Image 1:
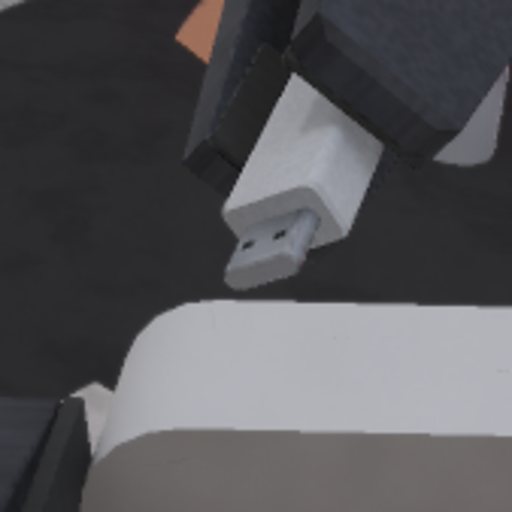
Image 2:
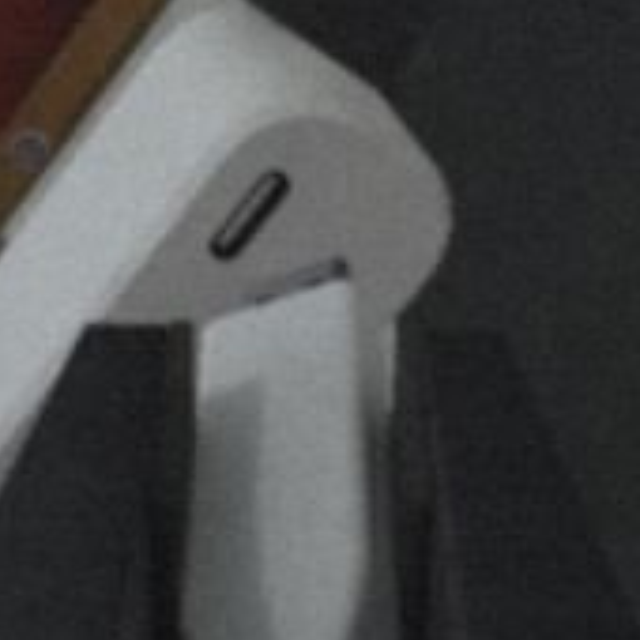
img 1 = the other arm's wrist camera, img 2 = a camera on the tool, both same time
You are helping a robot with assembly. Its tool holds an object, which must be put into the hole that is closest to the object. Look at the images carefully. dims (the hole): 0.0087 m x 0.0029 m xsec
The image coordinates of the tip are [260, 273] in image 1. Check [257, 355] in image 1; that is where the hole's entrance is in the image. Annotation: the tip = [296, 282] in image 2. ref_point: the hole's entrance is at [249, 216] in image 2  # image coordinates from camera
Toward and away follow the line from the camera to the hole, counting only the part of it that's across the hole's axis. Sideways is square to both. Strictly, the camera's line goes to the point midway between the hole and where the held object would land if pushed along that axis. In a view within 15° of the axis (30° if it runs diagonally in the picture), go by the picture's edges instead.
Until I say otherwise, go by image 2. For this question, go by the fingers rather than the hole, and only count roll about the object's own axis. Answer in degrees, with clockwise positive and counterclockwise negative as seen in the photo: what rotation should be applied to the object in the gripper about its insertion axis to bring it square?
+22°
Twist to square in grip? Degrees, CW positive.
+22°
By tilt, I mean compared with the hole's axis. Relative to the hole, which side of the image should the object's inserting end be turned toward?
Left
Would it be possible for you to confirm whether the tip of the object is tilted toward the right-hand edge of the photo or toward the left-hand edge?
It is tilted toward the right-hand edge.
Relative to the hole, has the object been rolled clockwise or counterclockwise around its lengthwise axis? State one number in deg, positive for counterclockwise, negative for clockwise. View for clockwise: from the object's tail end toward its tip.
-29
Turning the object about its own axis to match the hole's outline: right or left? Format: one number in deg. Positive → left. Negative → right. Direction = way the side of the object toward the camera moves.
+29
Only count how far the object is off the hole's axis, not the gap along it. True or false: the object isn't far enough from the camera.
True
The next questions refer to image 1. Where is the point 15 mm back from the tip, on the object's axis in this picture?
[307, 173]
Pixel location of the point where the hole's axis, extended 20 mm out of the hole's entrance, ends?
[280, 243]
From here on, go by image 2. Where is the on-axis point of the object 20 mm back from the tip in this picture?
[292, 455]
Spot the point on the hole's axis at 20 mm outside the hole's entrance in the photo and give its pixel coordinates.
[328, 353]
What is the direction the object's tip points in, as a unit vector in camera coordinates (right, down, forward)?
[0.00, -0.59, 0.80]
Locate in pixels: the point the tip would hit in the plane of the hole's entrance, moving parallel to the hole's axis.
[248, 201]
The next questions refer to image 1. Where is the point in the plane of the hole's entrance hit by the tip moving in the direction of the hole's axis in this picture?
[244, 346]
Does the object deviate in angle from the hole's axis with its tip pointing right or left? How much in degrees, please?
9° left
